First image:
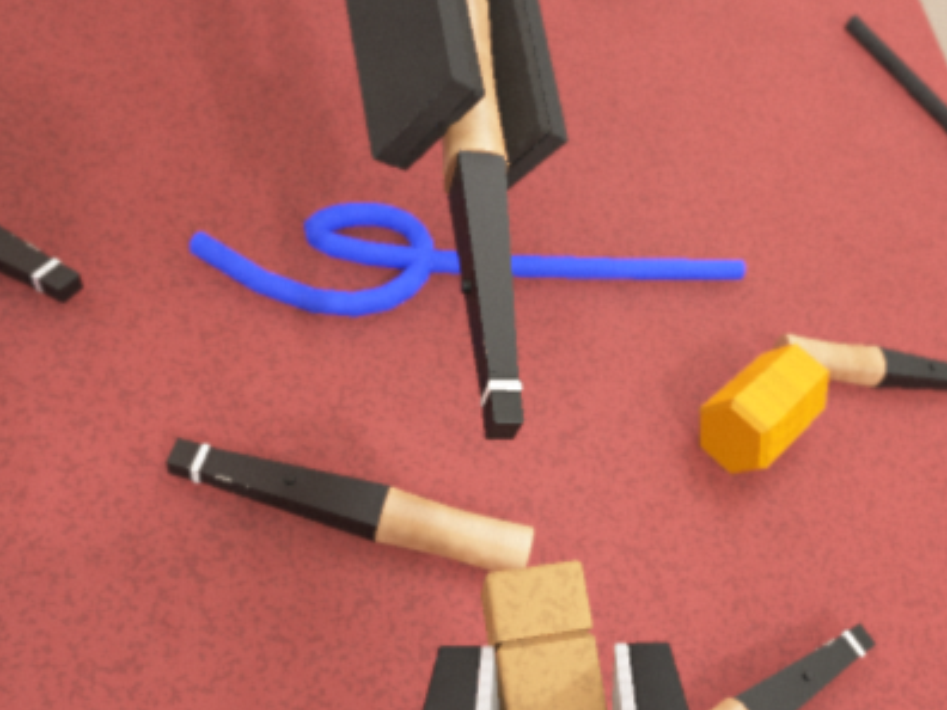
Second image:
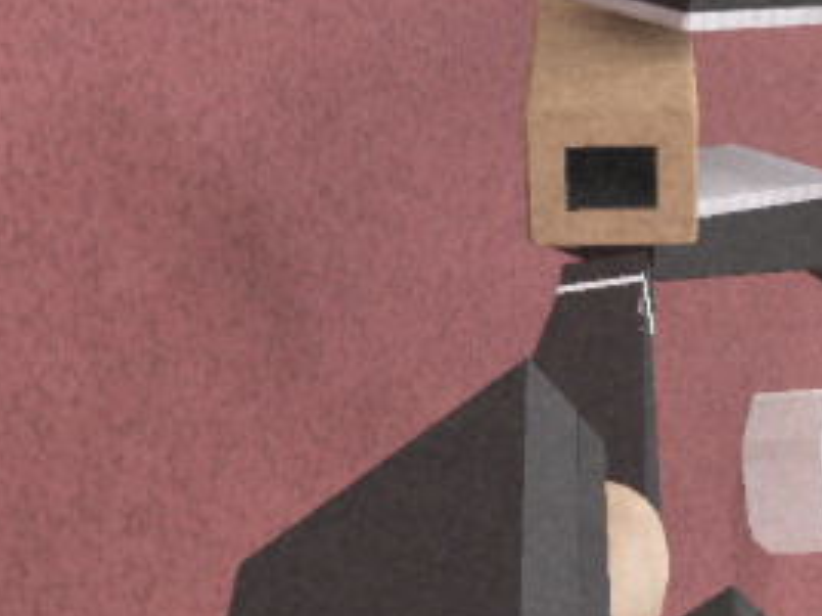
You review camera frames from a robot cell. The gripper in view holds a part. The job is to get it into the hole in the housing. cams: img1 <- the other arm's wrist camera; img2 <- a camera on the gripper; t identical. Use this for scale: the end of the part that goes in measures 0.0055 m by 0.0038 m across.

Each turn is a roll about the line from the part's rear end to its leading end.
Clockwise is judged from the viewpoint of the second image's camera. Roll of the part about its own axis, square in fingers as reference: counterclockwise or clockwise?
clockwise

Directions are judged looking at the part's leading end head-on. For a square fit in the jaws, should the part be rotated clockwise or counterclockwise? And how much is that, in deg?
clockwise, 28°

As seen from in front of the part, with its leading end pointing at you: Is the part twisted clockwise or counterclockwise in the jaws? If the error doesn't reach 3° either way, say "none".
counterclockwise

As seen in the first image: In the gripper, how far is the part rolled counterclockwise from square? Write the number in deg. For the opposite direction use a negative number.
28
